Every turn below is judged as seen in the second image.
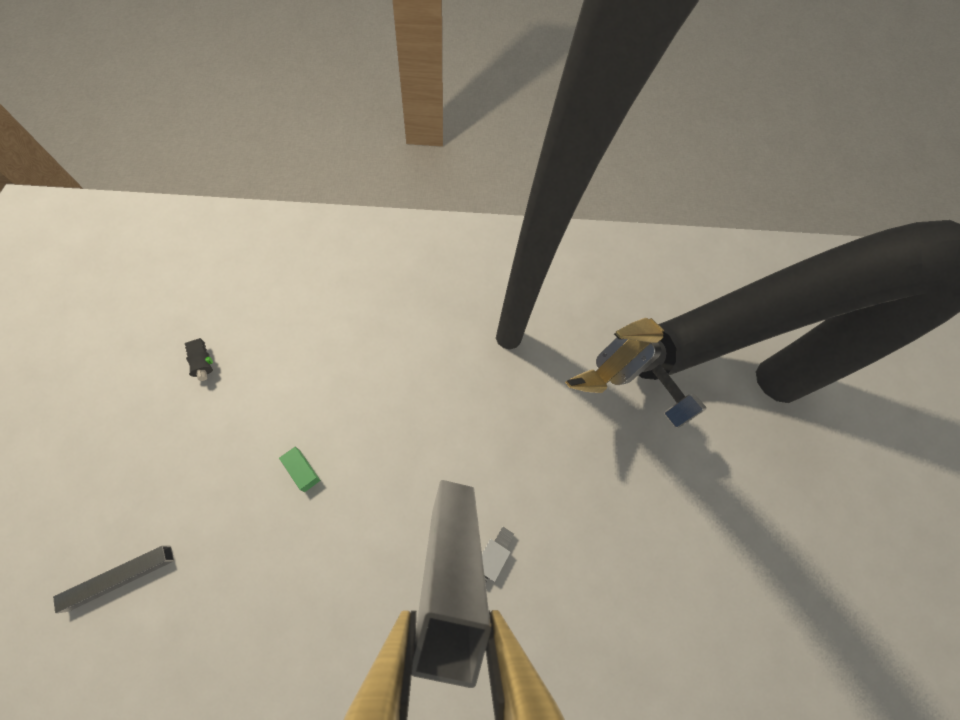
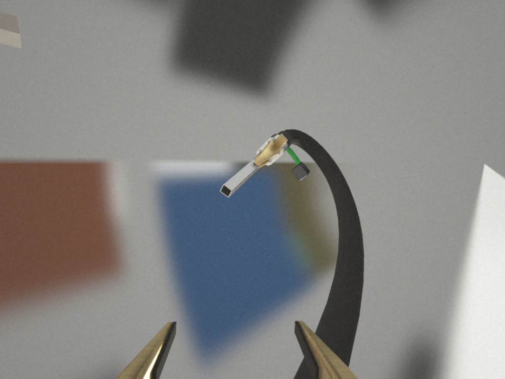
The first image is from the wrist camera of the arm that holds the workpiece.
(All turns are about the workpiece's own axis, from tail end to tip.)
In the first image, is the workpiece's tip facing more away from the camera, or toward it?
away

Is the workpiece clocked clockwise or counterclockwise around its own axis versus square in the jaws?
counterclockwise
